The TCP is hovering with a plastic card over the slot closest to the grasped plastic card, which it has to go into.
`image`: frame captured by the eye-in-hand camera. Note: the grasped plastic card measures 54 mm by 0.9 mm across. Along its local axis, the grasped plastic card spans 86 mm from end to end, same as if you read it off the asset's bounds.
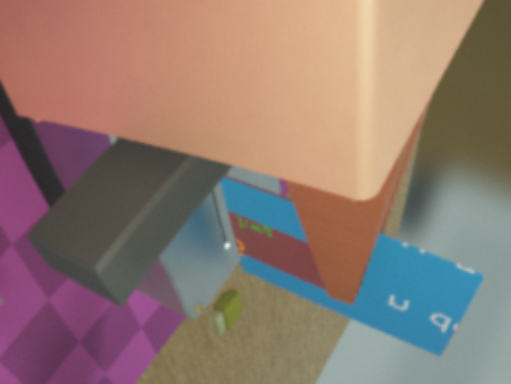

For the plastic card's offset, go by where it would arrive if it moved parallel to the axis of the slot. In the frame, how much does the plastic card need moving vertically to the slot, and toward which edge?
8 mm, toward the top edge

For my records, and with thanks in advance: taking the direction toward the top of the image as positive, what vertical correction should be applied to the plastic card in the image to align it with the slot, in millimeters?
+8 mm

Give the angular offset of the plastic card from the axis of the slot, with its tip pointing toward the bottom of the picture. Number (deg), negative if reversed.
-1

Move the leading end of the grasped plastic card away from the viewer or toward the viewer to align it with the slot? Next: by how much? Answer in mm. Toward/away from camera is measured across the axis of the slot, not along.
12 mm toward

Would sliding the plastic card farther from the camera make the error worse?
Yes

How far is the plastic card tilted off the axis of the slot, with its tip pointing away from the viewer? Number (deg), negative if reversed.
0

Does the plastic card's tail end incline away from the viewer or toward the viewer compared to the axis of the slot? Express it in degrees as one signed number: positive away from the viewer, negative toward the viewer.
0
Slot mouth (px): (215, 195)
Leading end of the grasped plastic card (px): (232, 227)
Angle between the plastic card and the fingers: 93°
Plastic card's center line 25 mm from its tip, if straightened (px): (291, 252)
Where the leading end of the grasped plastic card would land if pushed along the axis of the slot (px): (222, 223)
